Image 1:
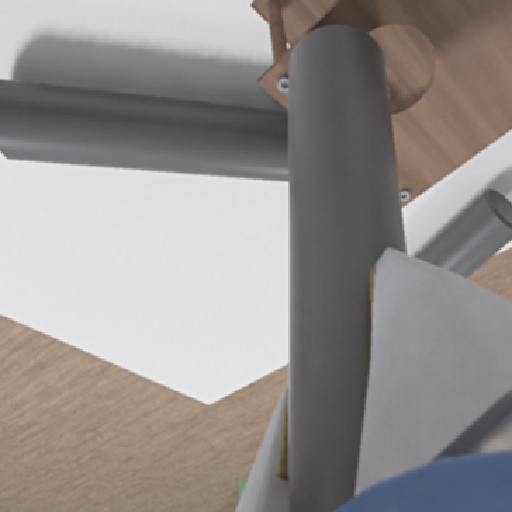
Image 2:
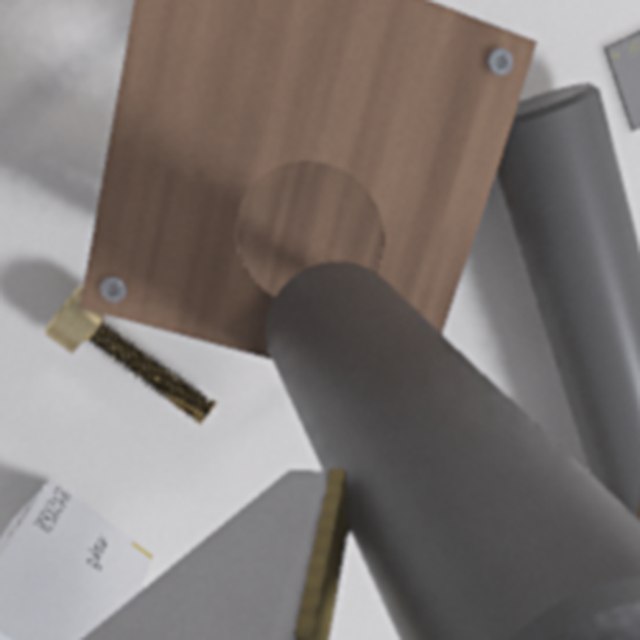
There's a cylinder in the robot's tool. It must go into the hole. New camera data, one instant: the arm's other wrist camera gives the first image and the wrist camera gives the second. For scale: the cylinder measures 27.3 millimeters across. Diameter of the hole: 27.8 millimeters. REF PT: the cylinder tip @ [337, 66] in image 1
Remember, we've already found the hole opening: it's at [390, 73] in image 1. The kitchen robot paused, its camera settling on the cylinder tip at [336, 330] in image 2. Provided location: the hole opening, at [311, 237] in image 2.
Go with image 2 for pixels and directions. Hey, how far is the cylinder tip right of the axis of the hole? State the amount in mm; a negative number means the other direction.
+3.6

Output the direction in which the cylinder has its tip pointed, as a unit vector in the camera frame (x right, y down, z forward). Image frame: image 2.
[-0.32, -0.40, 0.86]

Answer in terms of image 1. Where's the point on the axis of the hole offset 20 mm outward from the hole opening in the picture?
[404, 111]

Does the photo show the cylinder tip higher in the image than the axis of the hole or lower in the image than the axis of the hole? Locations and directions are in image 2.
lower

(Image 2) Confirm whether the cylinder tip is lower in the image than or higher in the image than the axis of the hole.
lower

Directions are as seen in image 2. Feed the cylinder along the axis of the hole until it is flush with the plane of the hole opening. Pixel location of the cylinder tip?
[336, 324]

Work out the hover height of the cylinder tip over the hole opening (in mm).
4.4

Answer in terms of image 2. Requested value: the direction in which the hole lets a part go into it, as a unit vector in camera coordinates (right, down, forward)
[-0.14, -0.42, 0.90]

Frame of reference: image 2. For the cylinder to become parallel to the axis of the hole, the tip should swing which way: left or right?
right

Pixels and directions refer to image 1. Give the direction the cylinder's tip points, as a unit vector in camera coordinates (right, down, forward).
[-0.05, -0.90, 0.44]

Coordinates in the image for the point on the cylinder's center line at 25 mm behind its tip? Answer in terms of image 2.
[363, 368]

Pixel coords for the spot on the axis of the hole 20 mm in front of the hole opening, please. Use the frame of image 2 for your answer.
[307, 259]

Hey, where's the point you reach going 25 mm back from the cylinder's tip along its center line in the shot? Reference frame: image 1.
[340, 131]

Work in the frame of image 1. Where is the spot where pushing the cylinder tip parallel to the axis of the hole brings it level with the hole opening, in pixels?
[335, 58]
